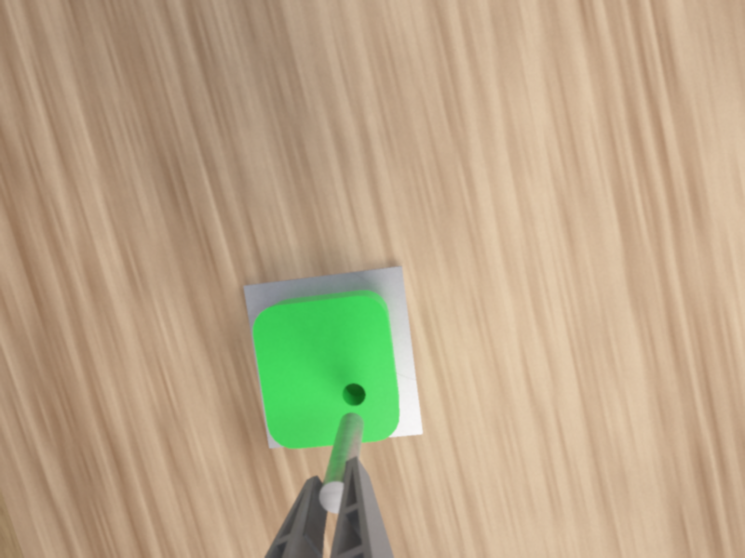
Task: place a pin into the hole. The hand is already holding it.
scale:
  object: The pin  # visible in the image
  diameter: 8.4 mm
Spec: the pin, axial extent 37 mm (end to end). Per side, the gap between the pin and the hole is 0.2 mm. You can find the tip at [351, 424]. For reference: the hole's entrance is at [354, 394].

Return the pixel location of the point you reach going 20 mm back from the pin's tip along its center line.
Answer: [344, 458]
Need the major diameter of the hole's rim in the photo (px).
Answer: 24
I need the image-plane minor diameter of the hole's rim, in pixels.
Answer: 22
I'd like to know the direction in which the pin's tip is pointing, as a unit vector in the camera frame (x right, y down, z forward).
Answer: [0.05, -0.12, 0.99]
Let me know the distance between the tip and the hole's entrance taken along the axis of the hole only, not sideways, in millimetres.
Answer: 13
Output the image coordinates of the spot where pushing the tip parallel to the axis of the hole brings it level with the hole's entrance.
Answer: [355, 407]
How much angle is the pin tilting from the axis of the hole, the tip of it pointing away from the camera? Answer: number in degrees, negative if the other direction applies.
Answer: -1.2
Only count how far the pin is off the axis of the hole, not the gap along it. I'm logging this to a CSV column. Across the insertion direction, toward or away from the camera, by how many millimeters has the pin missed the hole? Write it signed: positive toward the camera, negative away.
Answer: -5
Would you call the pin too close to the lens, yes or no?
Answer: No
